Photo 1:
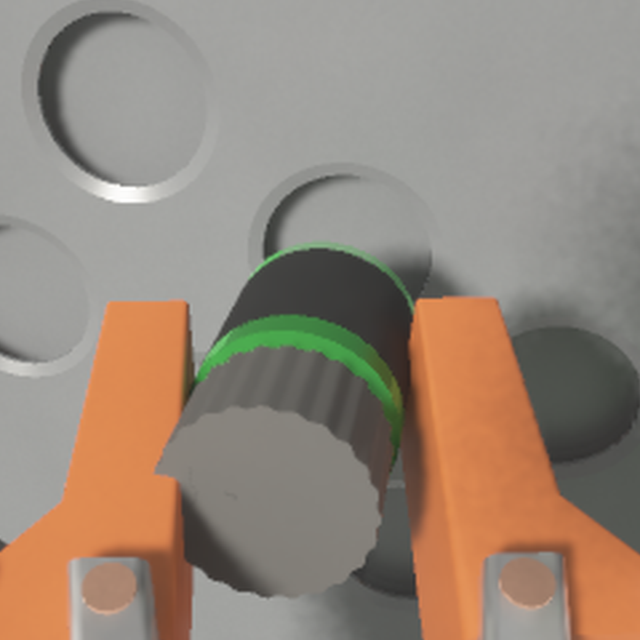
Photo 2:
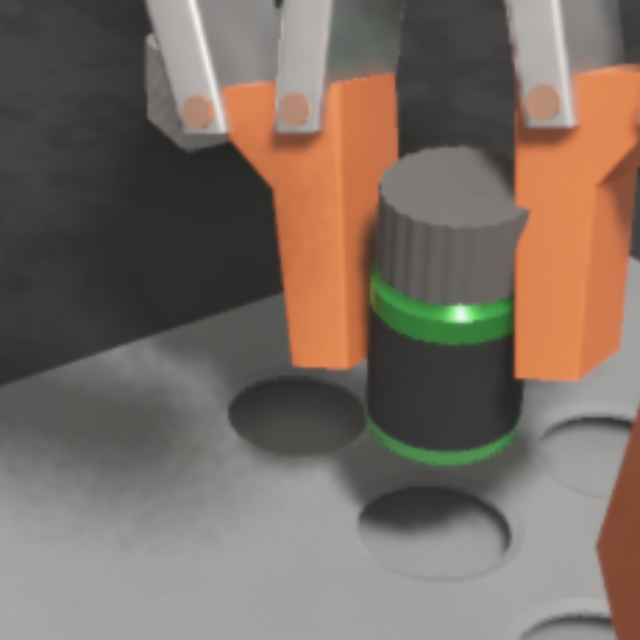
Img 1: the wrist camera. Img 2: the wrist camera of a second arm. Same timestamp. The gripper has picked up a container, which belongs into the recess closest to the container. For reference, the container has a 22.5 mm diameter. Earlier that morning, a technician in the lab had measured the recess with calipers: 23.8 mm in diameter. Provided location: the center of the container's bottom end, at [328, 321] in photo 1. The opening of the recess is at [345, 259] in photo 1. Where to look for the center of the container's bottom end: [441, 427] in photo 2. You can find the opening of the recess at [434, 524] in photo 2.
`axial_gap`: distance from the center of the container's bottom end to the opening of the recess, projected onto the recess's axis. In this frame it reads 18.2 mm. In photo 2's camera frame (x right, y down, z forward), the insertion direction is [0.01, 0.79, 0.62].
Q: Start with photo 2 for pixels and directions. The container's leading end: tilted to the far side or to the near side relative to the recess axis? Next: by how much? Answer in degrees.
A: 3.1° to the far side
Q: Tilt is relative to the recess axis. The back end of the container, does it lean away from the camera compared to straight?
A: No
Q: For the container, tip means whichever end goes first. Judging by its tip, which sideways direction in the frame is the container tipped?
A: Right
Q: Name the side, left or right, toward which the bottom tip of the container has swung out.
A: right
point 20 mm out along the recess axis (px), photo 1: [321, 327]
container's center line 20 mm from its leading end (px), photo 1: [301, 398]
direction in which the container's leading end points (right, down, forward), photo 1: [0.19, -0.48, 0.85]
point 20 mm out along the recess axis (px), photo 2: [446, 417]
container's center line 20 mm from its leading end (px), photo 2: [450, 314]
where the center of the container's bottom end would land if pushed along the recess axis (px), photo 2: [431, 523]
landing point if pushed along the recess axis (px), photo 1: [348, 259]
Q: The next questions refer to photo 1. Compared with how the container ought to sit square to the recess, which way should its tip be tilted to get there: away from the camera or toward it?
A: Toward it
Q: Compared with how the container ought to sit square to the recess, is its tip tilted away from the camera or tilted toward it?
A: Away from the camera
